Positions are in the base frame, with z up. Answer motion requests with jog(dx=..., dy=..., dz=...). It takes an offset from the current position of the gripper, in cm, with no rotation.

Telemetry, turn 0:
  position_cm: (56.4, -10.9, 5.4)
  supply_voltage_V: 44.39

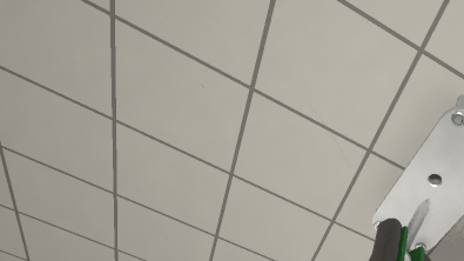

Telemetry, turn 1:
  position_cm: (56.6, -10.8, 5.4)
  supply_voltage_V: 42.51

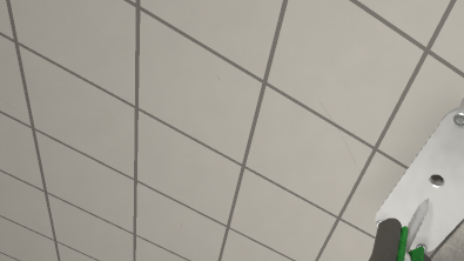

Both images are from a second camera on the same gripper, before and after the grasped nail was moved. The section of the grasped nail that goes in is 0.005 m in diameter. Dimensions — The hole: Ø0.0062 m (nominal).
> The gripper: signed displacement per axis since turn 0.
(0.2, 0.1, 0.0)
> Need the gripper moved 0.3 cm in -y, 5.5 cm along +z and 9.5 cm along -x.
jog(dx=-9.5, dy=-0.3, dz=5.5)
